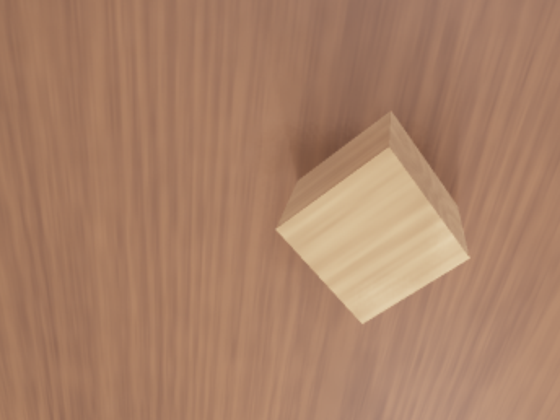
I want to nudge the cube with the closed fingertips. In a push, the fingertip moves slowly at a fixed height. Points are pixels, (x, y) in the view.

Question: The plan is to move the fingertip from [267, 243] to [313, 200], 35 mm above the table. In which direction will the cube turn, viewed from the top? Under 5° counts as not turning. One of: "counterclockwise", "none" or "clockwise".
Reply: clockwise
